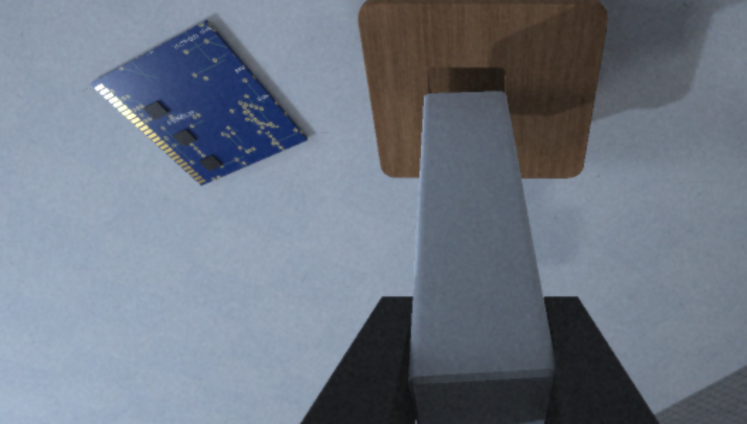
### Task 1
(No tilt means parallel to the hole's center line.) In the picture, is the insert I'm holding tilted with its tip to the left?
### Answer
Yes
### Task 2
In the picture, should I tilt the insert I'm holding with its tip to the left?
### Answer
No
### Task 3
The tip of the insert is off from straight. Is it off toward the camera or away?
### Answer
toward
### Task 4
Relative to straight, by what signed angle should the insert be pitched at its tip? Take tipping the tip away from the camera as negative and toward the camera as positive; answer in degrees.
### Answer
-2°
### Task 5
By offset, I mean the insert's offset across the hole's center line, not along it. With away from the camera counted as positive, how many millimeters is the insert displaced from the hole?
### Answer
1.7 mm
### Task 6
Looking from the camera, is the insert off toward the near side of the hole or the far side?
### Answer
Far side
